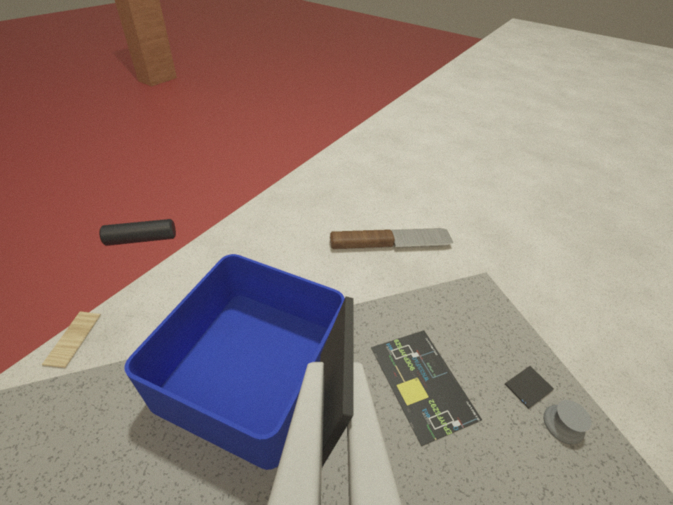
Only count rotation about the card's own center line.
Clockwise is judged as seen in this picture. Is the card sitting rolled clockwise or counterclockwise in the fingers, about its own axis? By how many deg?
clockwise, 17°
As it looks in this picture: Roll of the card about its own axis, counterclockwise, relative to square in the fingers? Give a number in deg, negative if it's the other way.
-17
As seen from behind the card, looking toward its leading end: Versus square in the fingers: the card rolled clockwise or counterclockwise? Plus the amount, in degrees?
clockwise, 17°
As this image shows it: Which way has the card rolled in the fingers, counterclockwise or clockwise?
clockwise
